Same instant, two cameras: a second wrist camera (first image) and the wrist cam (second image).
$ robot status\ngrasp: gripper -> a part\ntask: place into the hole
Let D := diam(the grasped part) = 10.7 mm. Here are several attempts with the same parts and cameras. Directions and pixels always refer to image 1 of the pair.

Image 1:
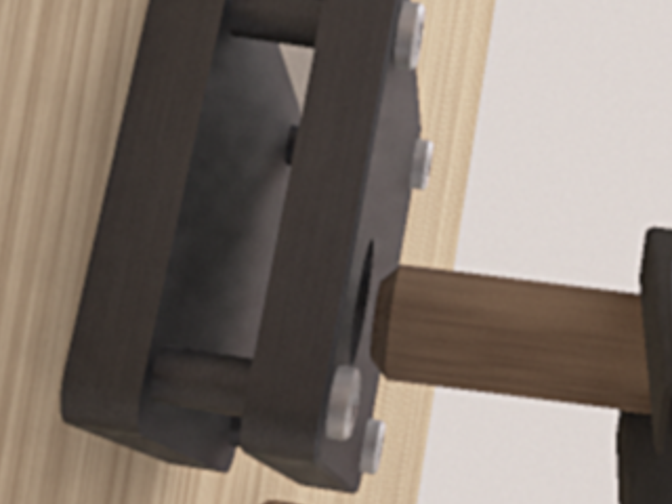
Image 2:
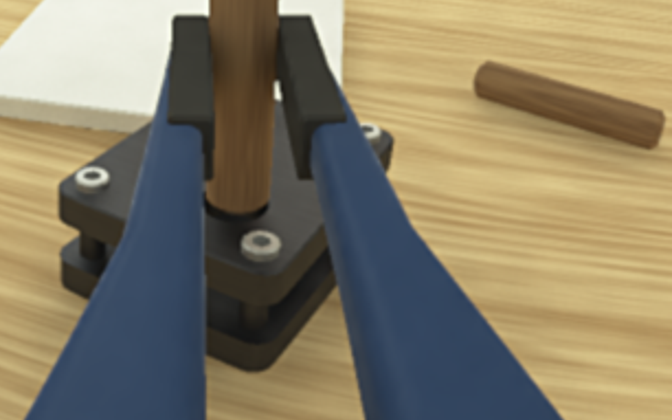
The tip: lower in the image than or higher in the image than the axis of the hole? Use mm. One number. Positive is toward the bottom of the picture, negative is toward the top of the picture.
1
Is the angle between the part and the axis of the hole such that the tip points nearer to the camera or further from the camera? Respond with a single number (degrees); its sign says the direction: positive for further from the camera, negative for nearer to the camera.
0
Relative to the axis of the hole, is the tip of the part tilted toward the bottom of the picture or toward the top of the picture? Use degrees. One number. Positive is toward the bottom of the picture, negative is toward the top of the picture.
2
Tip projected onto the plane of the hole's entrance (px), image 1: (357, 316)
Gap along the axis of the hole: 2 mm

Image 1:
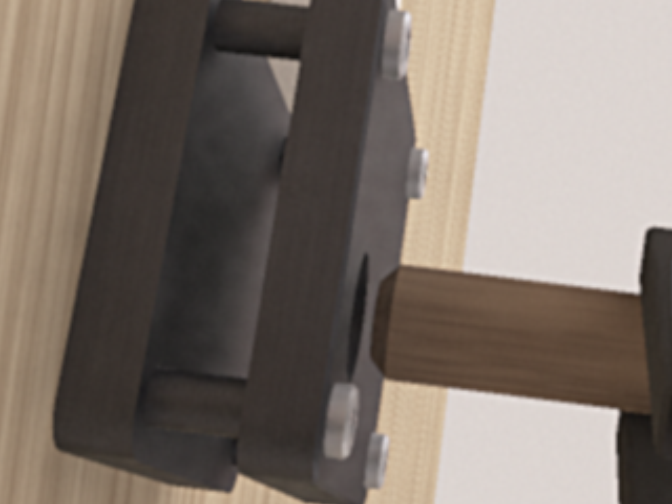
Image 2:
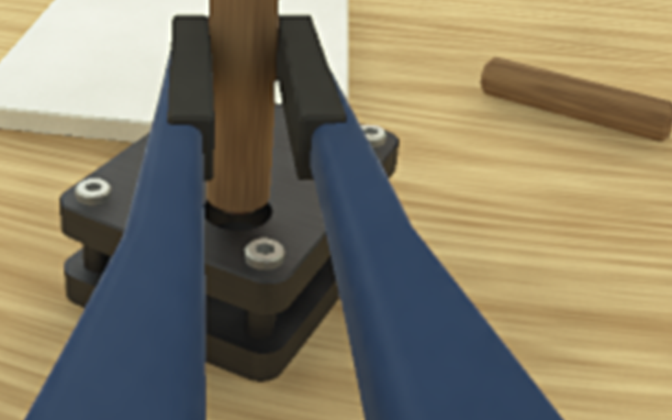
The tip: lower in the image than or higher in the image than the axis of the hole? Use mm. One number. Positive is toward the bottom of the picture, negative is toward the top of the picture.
0
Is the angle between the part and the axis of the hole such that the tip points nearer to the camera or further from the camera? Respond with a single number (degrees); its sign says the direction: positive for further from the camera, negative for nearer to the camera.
0
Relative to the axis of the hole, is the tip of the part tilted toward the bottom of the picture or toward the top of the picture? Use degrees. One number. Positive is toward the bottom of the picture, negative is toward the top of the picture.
0
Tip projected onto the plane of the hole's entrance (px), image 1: (358, 317)
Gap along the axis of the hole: 2 mm

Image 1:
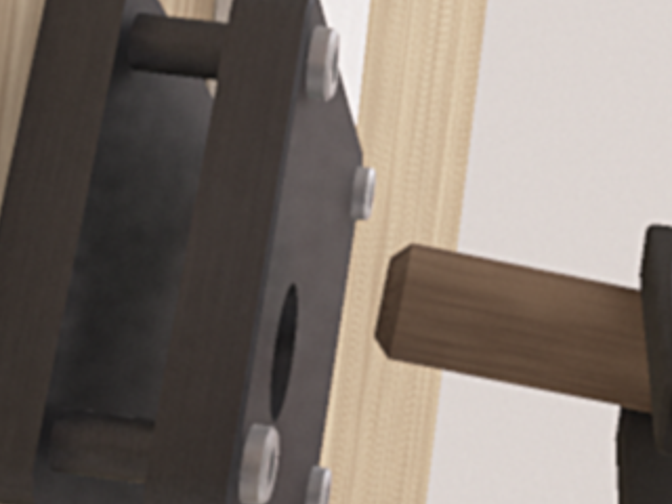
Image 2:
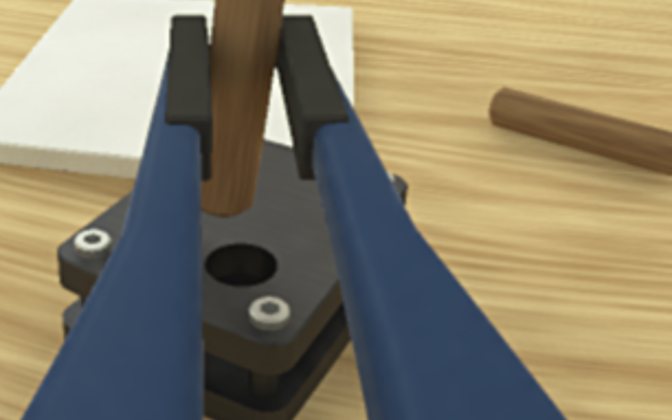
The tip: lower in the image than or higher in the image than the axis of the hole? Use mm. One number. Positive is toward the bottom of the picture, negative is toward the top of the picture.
-6
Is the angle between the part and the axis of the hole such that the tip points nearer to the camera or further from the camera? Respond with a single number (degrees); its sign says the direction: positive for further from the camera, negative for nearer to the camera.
-6
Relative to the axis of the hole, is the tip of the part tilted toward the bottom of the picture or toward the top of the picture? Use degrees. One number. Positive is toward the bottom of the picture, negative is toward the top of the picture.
-4
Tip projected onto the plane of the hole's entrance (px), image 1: (300, 287)
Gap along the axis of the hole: 7 mm

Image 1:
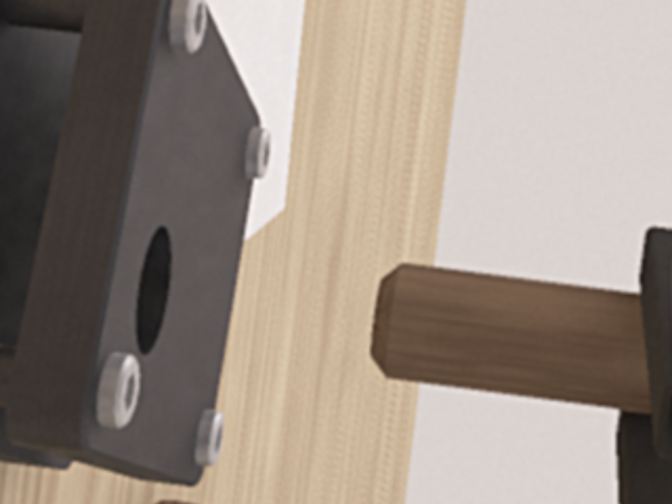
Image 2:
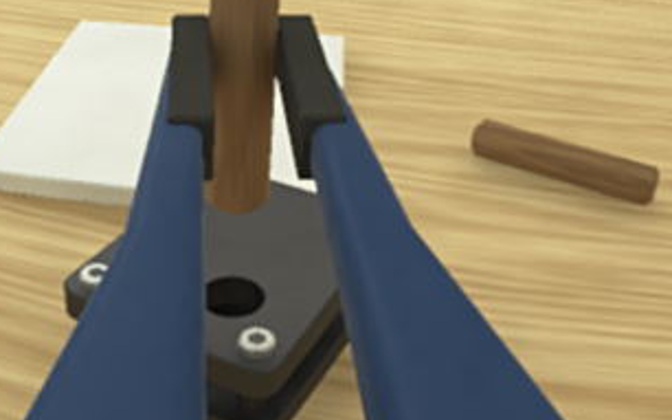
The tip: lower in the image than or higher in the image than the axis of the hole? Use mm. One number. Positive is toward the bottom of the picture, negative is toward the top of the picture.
0
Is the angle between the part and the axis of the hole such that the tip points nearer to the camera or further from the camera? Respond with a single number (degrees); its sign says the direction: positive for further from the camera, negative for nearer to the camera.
0
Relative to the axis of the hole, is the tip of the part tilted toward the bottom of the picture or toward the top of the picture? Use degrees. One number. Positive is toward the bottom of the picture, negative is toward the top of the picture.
0
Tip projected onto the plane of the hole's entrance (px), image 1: (154, 290)
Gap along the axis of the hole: 21 mm

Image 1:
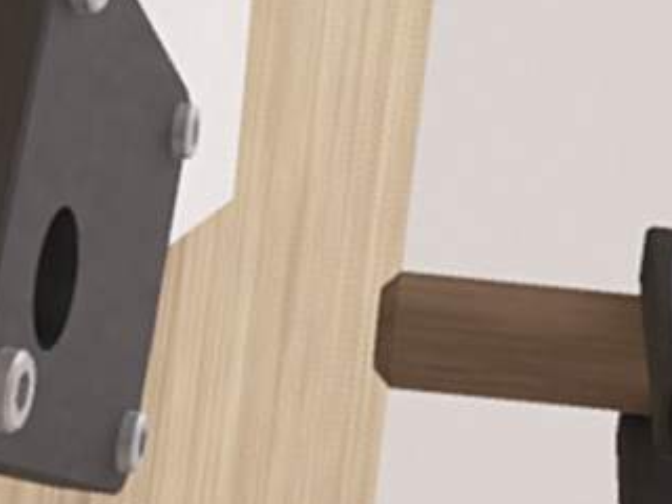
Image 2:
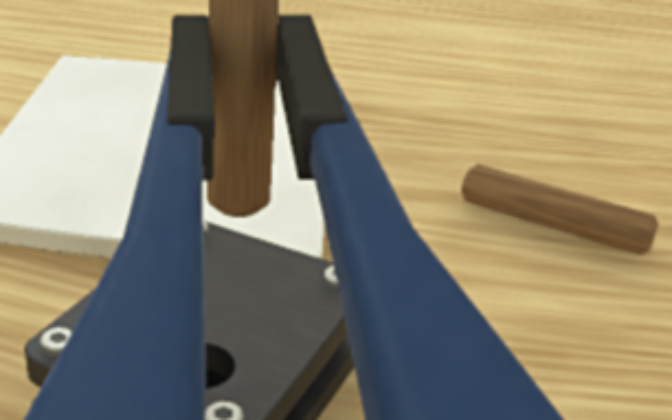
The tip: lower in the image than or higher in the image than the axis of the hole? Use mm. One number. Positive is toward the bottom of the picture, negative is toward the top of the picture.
1
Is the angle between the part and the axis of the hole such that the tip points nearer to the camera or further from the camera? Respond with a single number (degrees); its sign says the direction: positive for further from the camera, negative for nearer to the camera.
-2
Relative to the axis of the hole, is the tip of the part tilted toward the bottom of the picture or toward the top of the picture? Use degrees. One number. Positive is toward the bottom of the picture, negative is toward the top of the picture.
1
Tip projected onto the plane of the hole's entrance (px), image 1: (94, 294)
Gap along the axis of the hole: 26 mm
